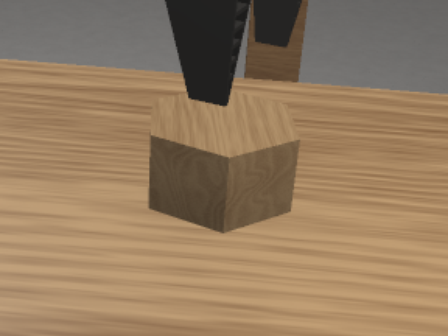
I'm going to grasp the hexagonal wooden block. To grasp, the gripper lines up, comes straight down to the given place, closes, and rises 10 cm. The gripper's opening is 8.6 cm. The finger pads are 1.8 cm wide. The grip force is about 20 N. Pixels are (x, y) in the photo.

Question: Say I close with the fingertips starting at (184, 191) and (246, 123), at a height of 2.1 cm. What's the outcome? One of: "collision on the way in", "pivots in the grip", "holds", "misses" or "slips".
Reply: holds
